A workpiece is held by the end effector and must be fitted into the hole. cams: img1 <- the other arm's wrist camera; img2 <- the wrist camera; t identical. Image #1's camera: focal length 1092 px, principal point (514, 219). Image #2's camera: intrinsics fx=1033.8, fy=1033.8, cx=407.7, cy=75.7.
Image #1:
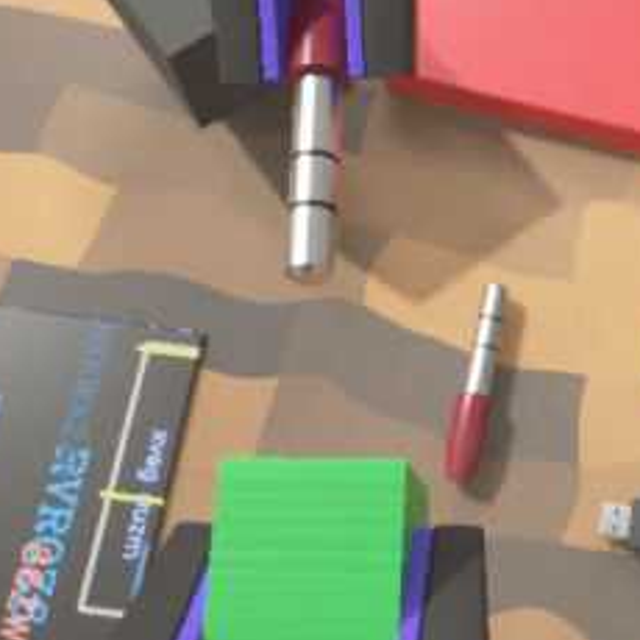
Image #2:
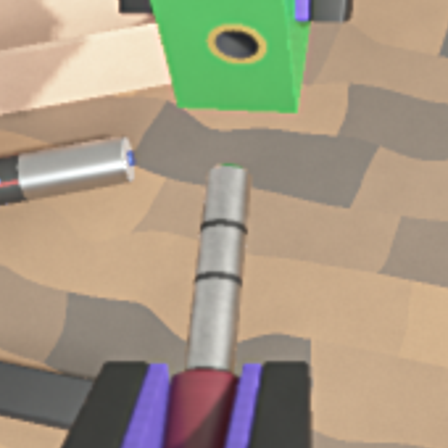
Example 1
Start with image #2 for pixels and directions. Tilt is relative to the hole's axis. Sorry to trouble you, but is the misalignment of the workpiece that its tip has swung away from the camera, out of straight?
No
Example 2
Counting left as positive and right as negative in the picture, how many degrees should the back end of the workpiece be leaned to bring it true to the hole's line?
4°
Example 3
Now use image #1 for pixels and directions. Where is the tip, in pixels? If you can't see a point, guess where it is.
(308, 280)
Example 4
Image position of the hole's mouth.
(315, 472)
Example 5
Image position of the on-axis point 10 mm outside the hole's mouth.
(321, 389)
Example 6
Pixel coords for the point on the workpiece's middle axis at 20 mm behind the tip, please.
(315, 144)
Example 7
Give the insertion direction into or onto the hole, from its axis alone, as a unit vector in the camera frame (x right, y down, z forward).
[-0.01, 0.94, -0.34]
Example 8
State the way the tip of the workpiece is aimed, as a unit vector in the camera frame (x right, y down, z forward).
[0.04, 0.89, -0.45]
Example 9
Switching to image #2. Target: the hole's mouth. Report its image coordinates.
(236, 44)
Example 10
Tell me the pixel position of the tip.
(229, 171)
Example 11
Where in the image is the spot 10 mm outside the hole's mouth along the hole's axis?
(226, 93)
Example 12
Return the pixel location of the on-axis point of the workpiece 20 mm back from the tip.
(216, 305)
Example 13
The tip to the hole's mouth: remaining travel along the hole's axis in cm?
2.4 cm
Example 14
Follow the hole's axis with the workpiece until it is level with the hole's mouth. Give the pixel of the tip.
(253, 45)
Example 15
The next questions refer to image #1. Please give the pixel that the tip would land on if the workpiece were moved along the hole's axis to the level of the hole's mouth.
(293, 471)
